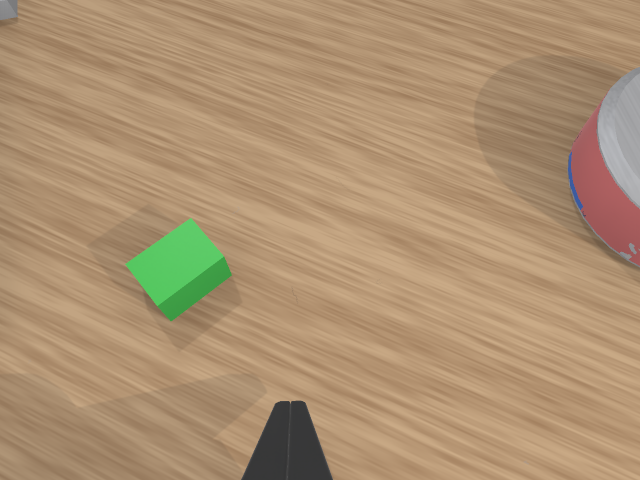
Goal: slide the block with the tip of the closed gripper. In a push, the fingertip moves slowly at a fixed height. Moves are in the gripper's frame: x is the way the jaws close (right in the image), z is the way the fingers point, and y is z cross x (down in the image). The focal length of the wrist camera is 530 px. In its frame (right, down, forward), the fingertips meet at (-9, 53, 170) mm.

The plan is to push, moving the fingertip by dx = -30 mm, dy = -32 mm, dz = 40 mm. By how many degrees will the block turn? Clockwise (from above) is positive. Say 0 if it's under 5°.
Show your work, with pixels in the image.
The push goes from (290, 405) to (208, 262).
In the image, it goes mostly up.
The center of mass is at (180, 269).
The push's line passes right of the center of mass.
Pushing up, right of the center of mass, turns it counterclockwise.
Answer: -19

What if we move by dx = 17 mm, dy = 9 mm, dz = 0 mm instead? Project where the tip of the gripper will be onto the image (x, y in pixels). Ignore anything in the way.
(342, 424)

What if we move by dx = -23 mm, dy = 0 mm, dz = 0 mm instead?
(218, 408)
